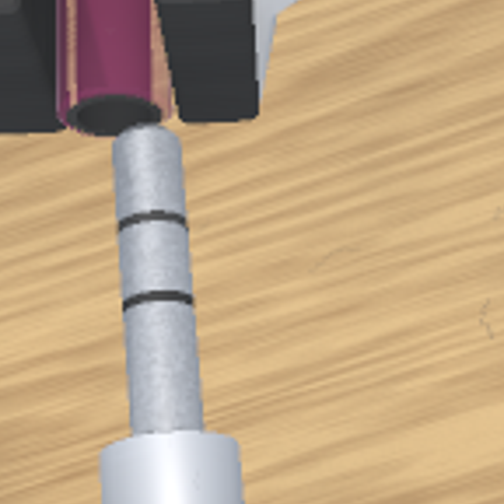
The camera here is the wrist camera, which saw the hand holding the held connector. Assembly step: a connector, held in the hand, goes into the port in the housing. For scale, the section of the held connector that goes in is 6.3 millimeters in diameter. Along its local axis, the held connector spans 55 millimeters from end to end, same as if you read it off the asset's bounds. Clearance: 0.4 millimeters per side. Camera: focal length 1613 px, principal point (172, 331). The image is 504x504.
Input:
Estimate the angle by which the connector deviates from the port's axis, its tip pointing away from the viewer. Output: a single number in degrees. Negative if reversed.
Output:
2

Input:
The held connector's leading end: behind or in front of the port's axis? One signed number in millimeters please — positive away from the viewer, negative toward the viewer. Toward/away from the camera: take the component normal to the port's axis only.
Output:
0

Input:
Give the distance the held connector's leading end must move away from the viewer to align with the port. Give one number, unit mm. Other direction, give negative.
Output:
0

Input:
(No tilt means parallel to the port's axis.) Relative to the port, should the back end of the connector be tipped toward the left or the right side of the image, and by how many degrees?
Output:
Toward the left side, 3 degrees

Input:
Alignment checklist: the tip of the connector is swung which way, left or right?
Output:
left
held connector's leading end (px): (145, 134)
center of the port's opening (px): (114, 116)
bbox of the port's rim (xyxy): [76, 99, 153, 132]
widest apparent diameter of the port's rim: 77 px
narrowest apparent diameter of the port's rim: 33 px
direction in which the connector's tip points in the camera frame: [-0.07, -0.94, 0.33]
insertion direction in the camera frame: [-0.03, -0.95, 0.30]
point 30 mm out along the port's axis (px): (120, 432)
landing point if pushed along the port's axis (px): (144, 114)
